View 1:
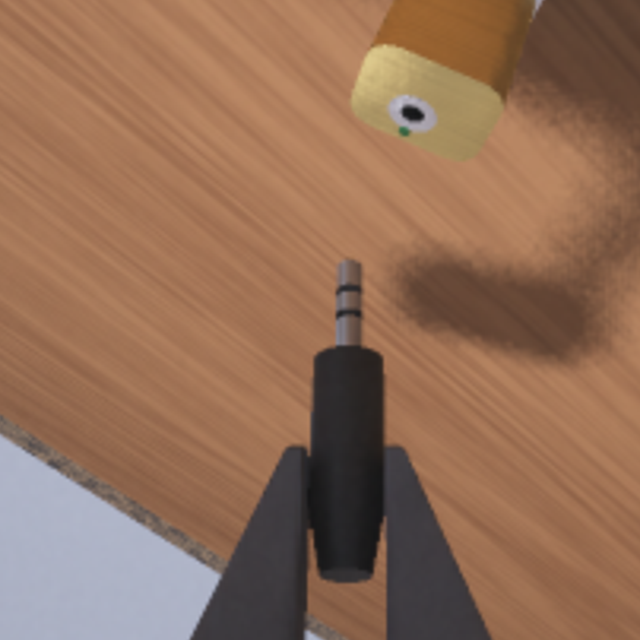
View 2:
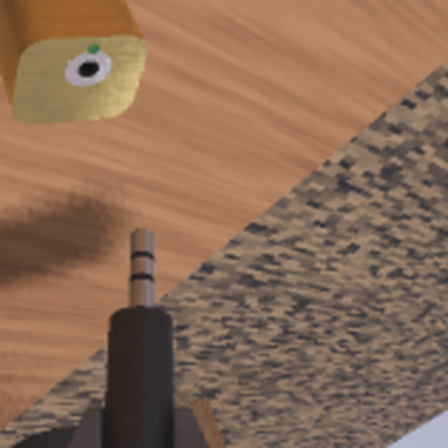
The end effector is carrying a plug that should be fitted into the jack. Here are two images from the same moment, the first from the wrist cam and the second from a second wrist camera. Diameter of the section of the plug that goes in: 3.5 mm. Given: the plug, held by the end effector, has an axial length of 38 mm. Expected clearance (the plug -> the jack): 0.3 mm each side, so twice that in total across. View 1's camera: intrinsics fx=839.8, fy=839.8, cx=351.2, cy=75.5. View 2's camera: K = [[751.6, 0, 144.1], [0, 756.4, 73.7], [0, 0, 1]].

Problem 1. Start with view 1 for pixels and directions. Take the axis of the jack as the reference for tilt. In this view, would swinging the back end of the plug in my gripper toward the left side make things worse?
No
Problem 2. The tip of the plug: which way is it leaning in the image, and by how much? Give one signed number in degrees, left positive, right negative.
18.7°
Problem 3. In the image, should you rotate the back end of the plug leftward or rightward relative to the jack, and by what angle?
Leftward, 18.7°
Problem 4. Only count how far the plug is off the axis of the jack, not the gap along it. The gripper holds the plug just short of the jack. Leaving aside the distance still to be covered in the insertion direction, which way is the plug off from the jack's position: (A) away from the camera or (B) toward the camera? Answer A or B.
B
